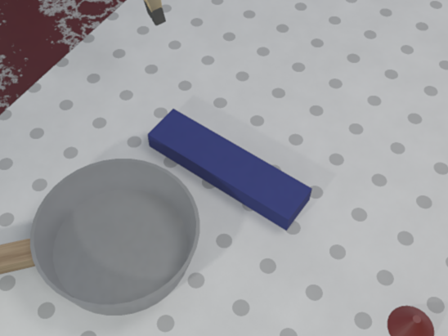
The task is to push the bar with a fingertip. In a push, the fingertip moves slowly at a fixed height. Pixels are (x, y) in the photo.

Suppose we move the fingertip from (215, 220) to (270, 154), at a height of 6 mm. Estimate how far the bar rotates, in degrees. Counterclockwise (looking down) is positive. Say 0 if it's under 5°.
43
